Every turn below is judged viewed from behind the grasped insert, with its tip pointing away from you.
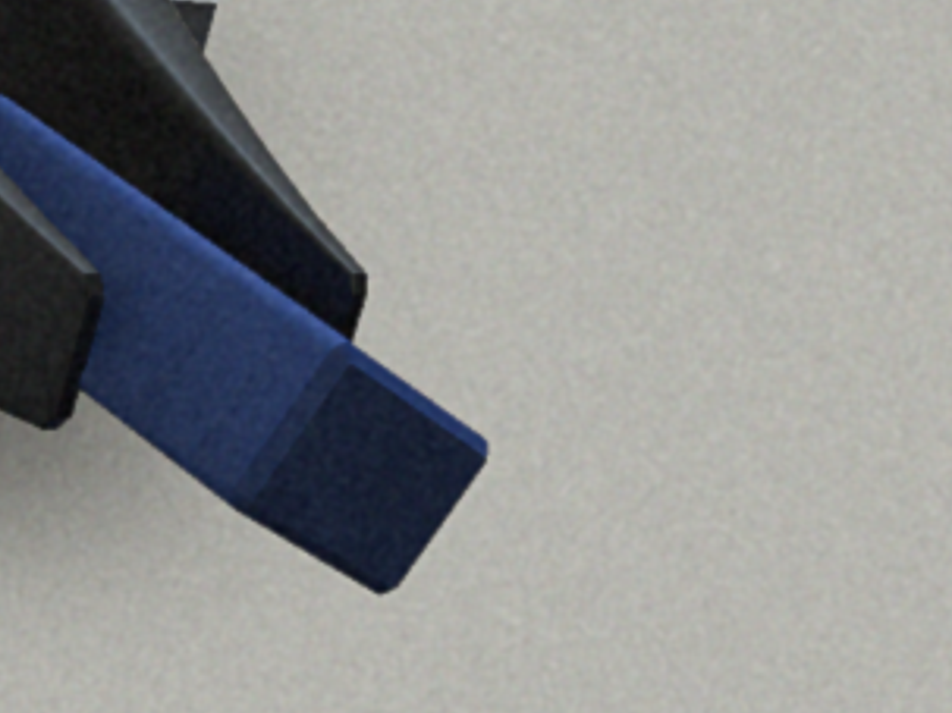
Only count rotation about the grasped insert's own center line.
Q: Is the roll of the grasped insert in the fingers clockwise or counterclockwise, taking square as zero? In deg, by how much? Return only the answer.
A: 26.2° counterclockwise

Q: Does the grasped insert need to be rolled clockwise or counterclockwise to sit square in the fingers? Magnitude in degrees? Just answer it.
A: 26.2° clockwise
